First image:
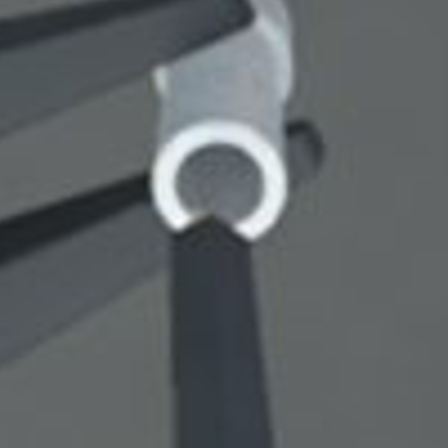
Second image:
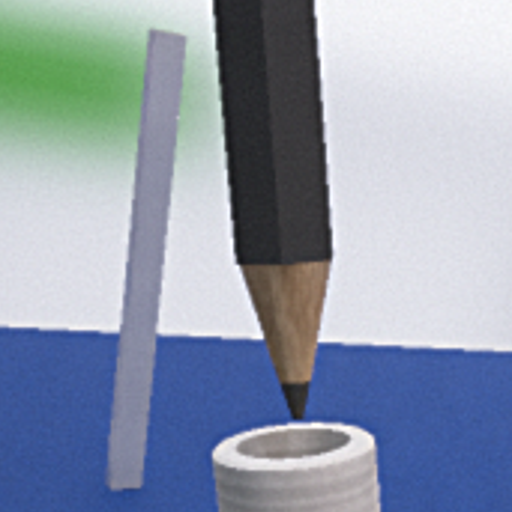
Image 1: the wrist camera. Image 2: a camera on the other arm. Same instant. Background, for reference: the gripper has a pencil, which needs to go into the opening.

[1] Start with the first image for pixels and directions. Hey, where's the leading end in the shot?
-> (205, 207)
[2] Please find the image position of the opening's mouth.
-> (220, 185)
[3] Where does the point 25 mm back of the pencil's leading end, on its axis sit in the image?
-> (211, 295)
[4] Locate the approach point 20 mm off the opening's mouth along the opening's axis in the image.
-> (217, 254)
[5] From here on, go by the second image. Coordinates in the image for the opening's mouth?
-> (293, 443)
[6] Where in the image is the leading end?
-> (298, 419)
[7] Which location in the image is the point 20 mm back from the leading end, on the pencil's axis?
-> (279, 188)
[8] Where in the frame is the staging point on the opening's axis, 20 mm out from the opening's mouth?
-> (272, 219)
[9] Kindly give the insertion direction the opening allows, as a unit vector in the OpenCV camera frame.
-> [0.05, 0.96, 0.29]
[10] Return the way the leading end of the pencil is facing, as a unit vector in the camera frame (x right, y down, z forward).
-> [0.04, 0.97, 0.25]
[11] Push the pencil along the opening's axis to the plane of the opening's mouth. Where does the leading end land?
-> (300, 448)
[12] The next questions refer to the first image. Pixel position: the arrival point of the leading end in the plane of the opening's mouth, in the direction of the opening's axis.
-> (205, 198)
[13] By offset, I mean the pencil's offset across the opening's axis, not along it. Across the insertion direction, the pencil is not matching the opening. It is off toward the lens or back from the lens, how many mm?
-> Back from the lens, 1.7 mm.
